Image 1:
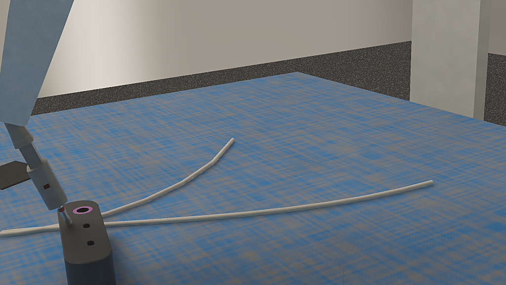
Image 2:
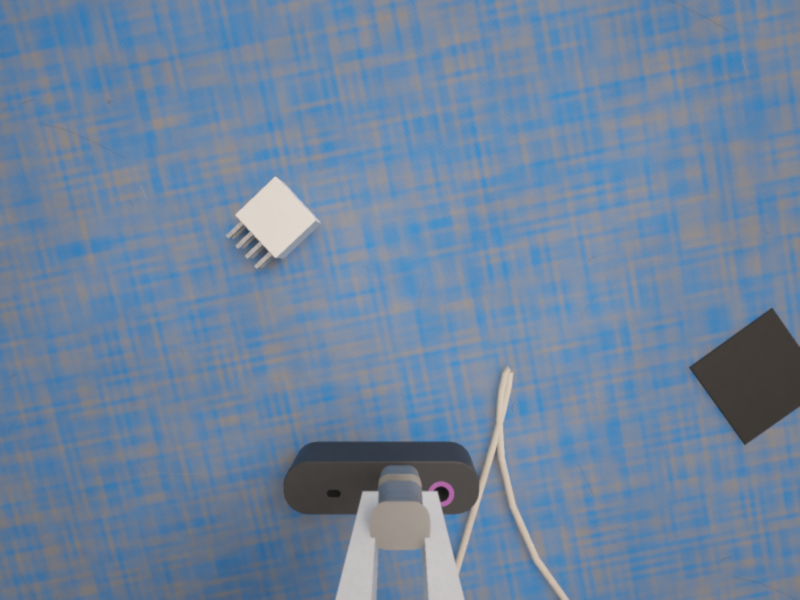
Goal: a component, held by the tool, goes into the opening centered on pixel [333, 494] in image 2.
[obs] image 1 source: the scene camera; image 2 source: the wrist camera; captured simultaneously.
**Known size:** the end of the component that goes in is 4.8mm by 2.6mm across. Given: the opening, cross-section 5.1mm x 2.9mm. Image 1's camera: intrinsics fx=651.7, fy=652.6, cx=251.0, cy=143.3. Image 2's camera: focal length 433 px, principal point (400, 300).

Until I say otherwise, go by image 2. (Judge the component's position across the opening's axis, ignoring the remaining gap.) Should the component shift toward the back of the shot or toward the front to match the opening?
Toward the back
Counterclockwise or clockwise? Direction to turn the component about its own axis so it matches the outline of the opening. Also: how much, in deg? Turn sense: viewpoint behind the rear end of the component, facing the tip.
0°
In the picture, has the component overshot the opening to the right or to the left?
It has overshot to the right.
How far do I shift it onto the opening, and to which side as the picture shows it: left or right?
23 mm to the left
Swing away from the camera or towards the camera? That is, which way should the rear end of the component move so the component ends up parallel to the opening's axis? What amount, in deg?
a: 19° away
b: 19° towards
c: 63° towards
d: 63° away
a
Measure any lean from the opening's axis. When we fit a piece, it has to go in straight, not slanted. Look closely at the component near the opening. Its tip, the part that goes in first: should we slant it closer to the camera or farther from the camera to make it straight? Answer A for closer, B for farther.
A
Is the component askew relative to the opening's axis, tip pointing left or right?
Right
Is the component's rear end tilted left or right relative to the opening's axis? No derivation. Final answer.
Left
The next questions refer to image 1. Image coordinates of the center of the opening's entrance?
(90, 242)
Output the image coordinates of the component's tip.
(69, 223)
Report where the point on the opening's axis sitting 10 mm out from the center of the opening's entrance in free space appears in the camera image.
(88, 222)
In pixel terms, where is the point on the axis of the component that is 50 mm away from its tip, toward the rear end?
(18, 132)
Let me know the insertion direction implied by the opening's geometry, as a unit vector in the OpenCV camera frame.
[0.04, 0.95, 0.30]
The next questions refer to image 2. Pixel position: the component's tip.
(399, 475)
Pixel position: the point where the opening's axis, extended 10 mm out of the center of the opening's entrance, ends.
(328, 509)
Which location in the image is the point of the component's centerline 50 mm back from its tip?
(399, 503)
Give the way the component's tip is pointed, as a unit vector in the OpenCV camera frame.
[0.00, 0.25, 0.97]
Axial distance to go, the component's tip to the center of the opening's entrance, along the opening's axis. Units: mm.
1 mm
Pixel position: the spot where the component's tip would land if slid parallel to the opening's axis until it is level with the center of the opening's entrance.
(399, 474)
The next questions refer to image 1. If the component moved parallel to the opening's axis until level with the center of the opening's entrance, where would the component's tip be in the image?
(69, 224)
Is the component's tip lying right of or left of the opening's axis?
Left
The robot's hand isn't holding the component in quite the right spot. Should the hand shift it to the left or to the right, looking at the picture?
It should shift it to the right.
